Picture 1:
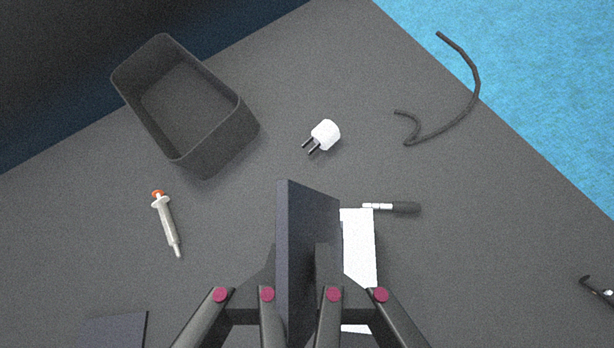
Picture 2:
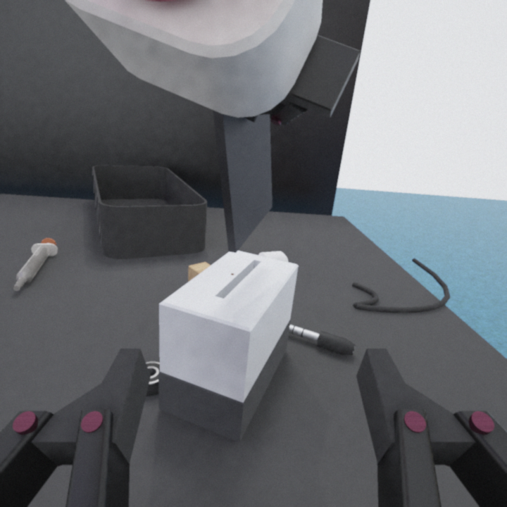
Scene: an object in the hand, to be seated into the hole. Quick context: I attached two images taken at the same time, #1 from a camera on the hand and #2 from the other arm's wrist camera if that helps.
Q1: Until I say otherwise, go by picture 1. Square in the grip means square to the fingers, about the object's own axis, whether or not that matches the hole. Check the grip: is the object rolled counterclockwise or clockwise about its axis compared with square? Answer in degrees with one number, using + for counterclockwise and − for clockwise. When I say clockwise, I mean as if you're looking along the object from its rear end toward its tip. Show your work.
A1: Across its tip, its midline runs from (336, 200) to (339, 288)
Square in the fingers, that would run from (337, 200) to (339, 288)
So it's rolled about 1° counterclockwise
Answer: 1
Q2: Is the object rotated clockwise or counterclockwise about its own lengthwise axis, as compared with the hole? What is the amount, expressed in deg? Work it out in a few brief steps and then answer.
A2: Across its tip, its midline runs from (336, 200) to (339, 288)
Matched to the hole, that would run from (336, 200) to (339, 288)
So it's rolled about 0°
Answer: 0 deg
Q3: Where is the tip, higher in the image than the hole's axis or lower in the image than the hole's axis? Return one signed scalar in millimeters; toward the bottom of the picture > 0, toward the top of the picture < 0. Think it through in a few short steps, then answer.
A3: Tip at (338, 242), hole at (340, 257)
Gap along the axis ≈ 29.2 mm
Pushed straight in, it lands at (343, 248)
Its miss has a component of 9.0 px toward the top of the picture
Scale that way ≈ 1.38 px/mm
Offset = 9.0 / 1.38 = 6.5 mm
Answer: -6.5
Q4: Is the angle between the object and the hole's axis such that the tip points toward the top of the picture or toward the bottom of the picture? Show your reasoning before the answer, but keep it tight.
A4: Tip at (338, 242)
50 mm back along its center line: (318, 251)
If it were straight, that would be at (324, 226)
The difference has a component of 24.3 px toward the bottom of the picture
At about 2.16 px/mm, that's 24.3 / 2.16 = 11.2 mm
Its rear end leans asin(11.2 / 50) = 13° that way, so its tip points toward the top of the picture
Answer: up
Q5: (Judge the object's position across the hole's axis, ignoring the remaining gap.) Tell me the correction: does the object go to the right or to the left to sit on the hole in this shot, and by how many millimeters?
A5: To the left, 2.4 millimeters
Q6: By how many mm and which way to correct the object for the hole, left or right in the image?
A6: 2.4 mm left
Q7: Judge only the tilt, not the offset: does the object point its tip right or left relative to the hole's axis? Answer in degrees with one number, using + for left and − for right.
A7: -4
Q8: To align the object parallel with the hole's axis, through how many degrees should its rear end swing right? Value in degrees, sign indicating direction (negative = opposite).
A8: 4
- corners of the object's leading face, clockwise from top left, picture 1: (333, 200), (339, 199), (343, 288), (336, 287)
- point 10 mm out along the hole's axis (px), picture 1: (338, 256)
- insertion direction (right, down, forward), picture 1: [0.26, 0.39, 0.88]
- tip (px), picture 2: (252, 227)
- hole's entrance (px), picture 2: (240, 276)
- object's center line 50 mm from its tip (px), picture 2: (247, 138)
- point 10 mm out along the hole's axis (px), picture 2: (242, 261)
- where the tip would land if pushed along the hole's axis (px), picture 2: (248, 273)
